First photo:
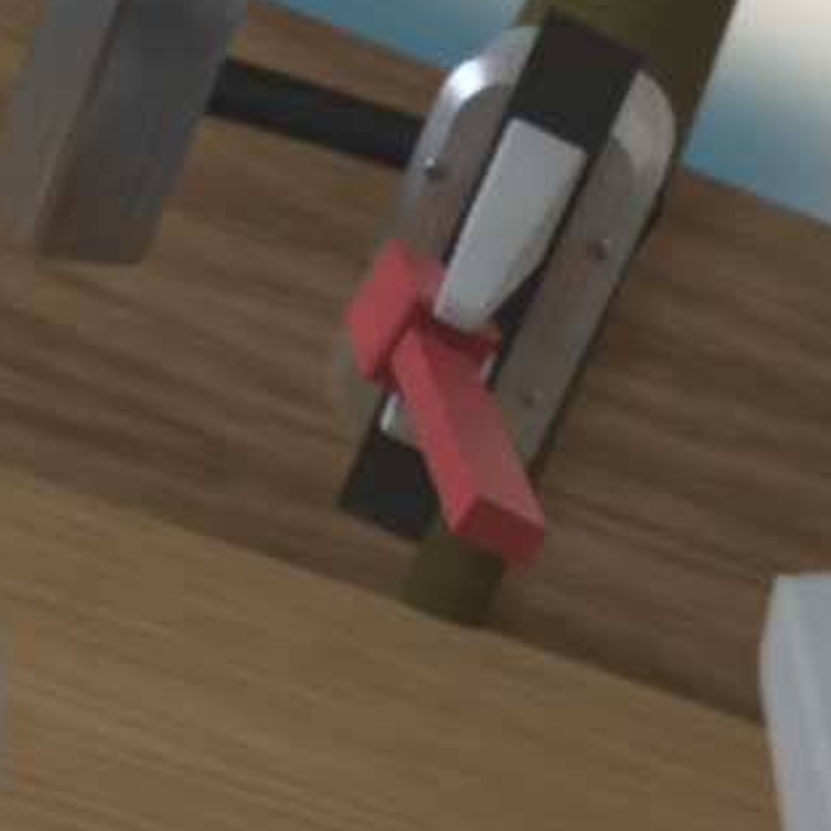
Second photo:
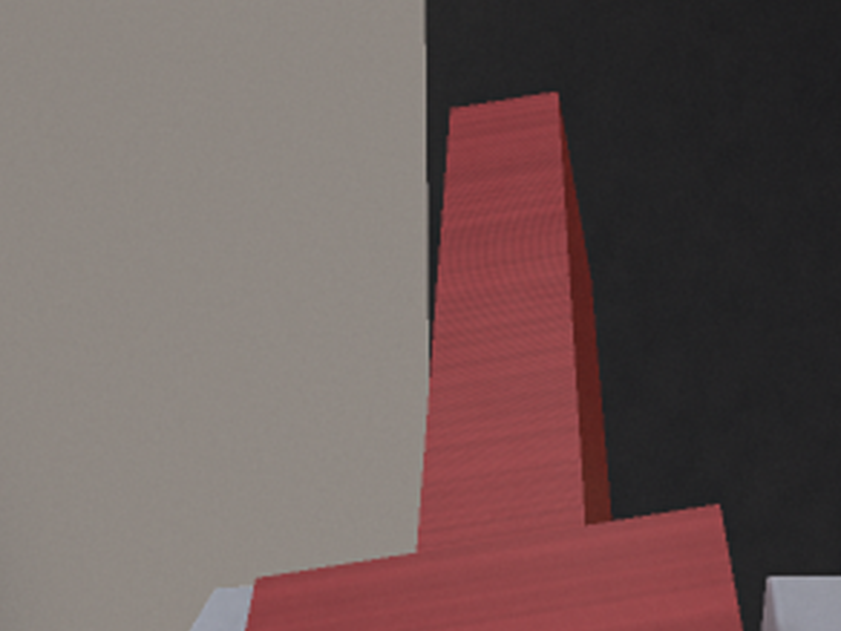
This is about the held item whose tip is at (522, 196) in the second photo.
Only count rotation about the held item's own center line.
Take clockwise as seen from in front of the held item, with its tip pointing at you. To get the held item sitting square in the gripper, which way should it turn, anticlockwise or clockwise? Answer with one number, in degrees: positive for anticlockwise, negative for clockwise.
9

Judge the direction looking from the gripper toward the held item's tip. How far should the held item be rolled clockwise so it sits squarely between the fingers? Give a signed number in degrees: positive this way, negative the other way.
9

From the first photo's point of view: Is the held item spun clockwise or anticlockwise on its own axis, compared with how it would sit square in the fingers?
Clockwise
